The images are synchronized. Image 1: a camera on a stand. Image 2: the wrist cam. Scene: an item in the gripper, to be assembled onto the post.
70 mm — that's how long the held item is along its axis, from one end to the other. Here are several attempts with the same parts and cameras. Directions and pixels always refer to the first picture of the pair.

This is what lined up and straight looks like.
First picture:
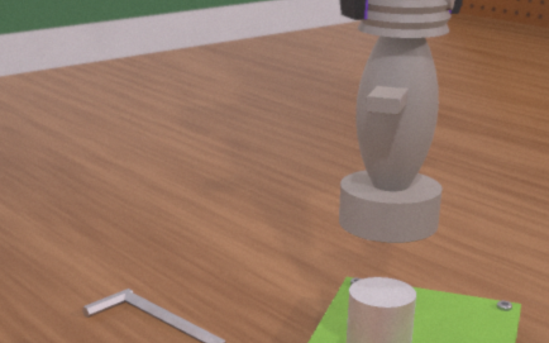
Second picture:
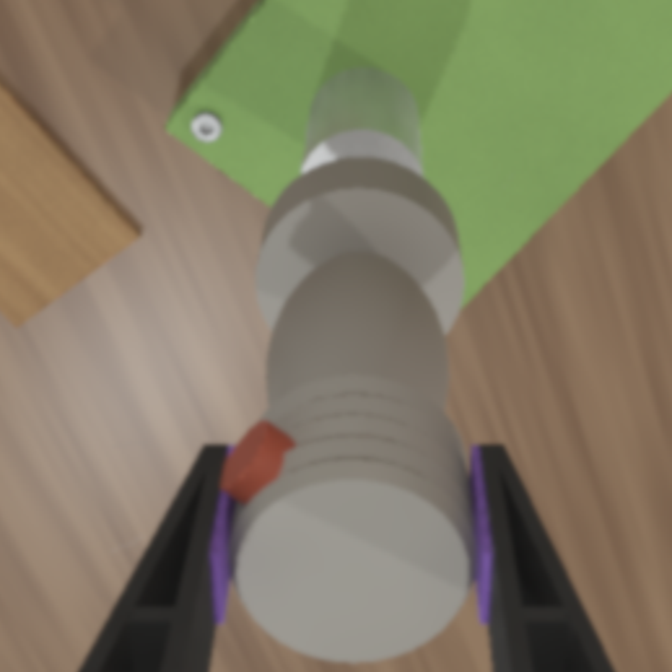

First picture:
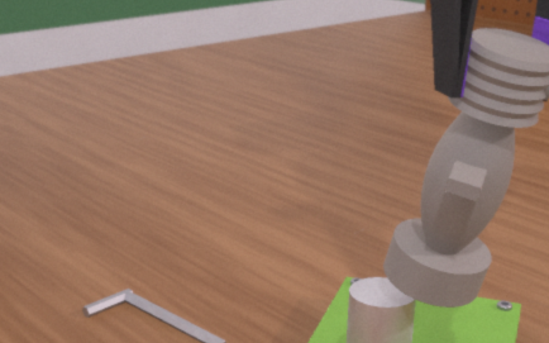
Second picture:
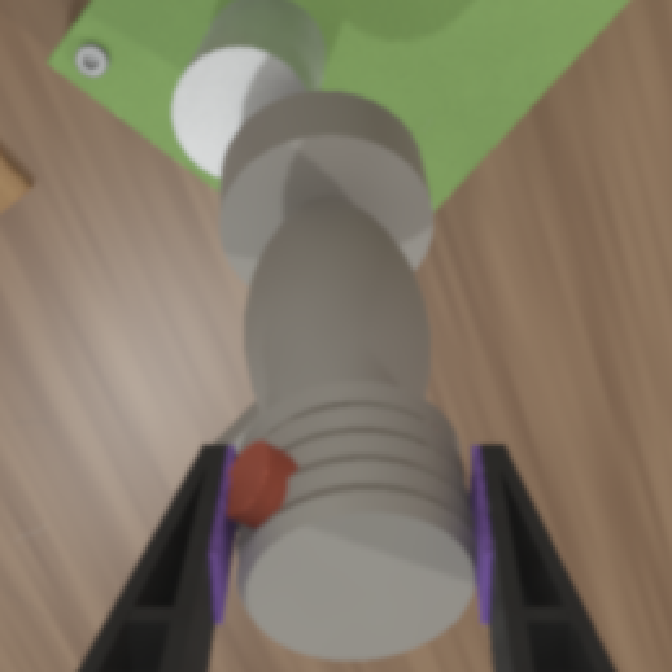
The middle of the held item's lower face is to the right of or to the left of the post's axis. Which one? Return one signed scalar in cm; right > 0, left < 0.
1.30
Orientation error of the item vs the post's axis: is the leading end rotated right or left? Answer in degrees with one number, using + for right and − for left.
-12
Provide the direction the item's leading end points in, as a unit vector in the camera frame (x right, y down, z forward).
[-0.17, 0.82, 0.55]
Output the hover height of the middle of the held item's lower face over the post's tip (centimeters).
0.58 cm

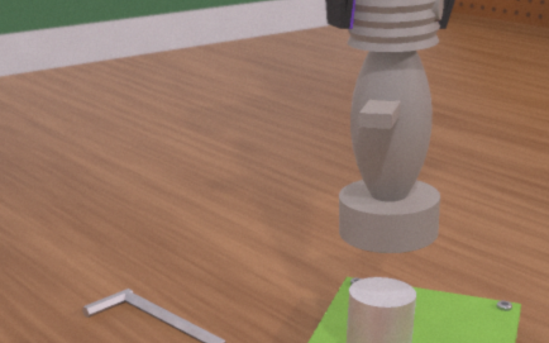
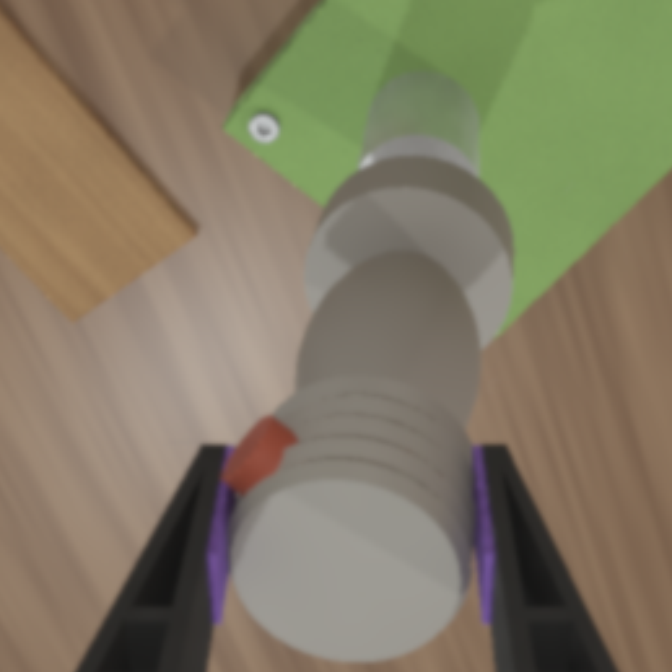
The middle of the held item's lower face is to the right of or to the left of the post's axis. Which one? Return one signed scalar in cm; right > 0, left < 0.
0.03
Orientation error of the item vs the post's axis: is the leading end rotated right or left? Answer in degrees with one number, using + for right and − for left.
3
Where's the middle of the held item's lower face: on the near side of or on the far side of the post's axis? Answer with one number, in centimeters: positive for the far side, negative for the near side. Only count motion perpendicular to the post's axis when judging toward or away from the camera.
0.03
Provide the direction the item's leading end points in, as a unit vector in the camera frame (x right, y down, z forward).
[0.06, 0.90, 0.43]
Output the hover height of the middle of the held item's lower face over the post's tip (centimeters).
1.85 cm

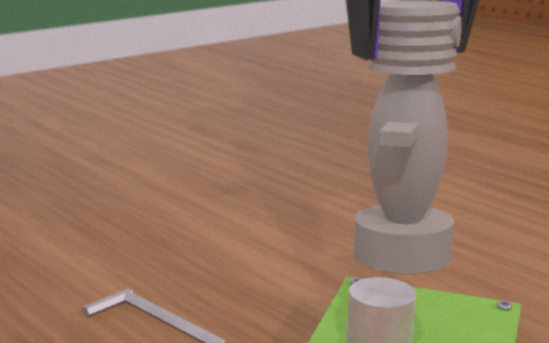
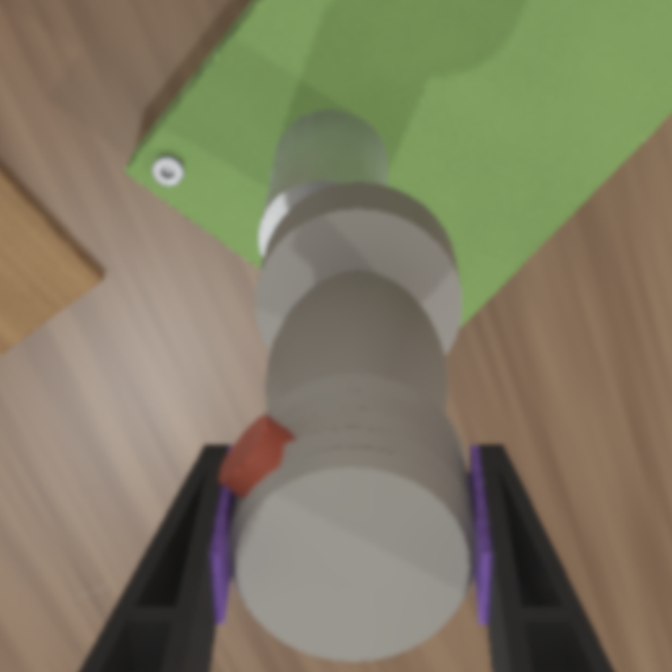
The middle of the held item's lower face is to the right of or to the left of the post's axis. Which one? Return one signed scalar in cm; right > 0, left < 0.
0.46
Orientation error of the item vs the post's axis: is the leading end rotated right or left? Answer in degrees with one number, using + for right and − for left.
2
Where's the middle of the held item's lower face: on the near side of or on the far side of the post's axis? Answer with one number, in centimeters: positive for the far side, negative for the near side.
0.25
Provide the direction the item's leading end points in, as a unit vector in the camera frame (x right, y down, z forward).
[0.02, 0.94, 0.35]
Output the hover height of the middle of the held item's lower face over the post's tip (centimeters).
1.05 cm
